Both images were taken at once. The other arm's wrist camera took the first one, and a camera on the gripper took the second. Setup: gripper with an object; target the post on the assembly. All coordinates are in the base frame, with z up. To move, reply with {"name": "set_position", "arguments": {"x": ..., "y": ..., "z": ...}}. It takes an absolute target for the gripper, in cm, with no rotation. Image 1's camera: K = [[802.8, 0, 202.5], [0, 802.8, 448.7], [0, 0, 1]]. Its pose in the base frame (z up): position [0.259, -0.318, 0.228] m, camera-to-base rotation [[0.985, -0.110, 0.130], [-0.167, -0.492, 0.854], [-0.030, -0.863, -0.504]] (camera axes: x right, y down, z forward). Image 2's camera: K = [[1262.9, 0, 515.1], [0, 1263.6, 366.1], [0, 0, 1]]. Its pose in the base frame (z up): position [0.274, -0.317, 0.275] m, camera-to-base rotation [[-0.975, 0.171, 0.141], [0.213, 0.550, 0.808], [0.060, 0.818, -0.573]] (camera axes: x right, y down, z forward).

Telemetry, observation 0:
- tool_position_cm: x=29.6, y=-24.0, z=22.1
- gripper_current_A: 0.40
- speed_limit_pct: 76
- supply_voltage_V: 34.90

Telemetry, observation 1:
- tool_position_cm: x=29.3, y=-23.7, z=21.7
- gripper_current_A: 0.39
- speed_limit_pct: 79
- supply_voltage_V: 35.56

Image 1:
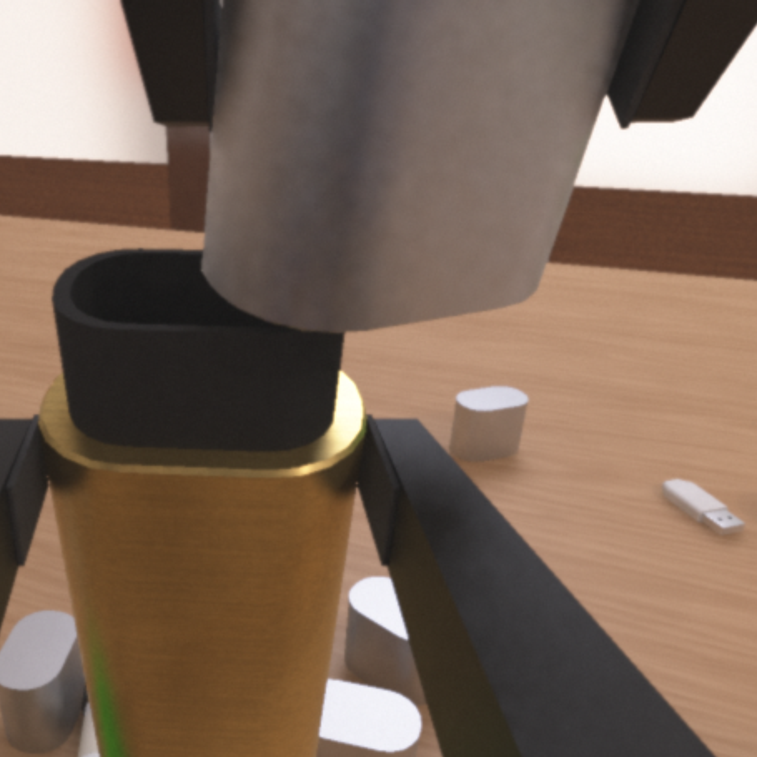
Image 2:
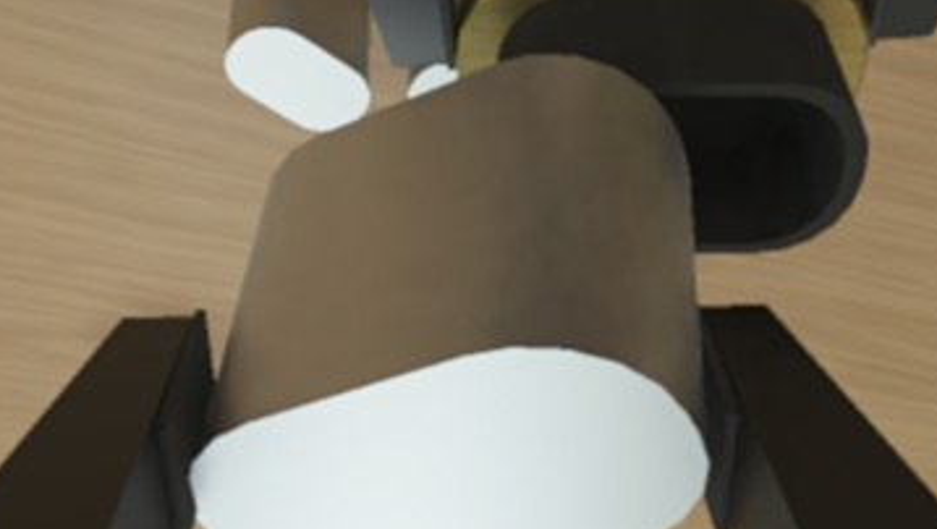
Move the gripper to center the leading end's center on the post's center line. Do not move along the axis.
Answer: {"name": "set_position", "arguments": {"x": 27.5, "y": -23.4, "z": 21.7}}
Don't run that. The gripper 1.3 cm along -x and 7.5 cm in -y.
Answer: {"name": "set_position", "arguments": {"x": 28.0, "y": -31.2, "z": 21.7}}
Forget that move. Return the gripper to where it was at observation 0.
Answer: {"name": "set_position", "arguments": {"x": 29.6, "y": -24.0, "z": 22.1}}
